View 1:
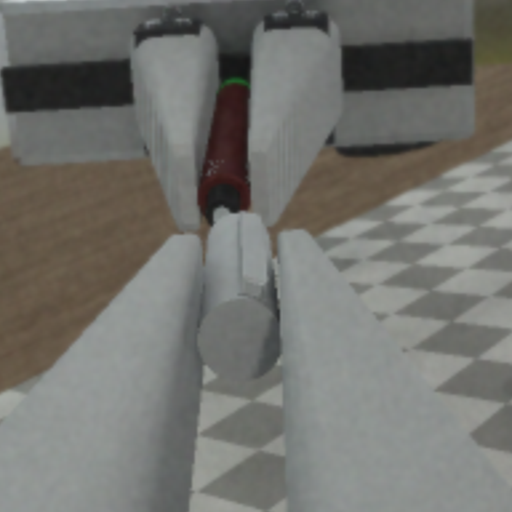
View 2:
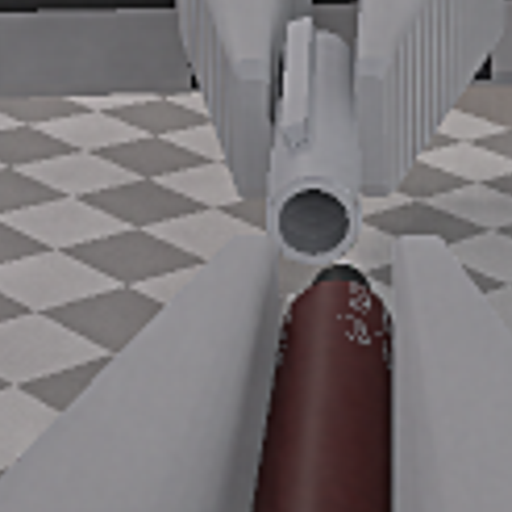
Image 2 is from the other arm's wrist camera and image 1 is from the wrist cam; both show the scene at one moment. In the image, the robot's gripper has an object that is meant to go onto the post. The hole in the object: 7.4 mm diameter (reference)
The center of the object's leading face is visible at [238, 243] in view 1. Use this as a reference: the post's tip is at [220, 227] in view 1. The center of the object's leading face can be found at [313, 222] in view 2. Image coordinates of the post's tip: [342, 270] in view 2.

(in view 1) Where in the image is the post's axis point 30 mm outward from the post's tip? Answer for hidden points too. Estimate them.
[213, 290]

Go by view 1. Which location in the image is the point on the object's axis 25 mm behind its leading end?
[239, 283]

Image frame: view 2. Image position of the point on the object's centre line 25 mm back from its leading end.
[315, 137]

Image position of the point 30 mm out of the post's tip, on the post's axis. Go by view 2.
[350, 183]

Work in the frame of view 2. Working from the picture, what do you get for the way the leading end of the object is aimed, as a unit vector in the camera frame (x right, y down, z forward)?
[0.02, 0.39, -0.92]

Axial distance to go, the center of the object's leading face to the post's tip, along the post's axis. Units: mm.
12.1 mm

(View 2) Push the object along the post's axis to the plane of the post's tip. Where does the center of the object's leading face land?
[308, 260]

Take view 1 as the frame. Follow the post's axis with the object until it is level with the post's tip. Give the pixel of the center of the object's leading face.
[240, 220]

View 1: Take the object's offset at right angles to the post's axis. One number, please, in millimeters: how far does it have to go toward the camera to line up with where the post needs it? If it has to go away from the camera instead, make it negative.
-1.5 mm

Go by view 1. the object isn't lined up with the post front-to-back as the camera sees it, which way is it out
forward, toward the camera

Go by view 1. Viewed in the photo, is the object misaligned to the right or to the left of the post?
Right

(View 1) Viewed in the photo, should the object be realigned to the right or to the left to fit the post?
Left

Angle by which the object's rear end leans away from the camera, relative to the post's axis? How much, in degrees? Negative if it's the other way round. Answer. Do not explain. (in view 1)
-6

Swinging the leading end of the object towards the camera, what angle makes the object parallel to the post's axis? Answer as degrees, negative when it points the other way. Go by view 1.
+6

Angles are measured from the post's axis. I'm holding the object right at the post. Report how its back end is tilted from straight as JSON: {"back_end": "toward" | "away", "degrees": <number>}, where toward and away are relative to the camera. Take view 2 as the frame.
{"back_end": "toward", "degrees": 5}

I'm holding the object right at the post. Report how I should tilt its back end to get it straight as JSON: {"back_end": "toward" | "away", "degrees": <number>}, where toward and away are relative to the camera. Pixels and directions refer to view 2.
{"back_end": "away", "degrees": 5}
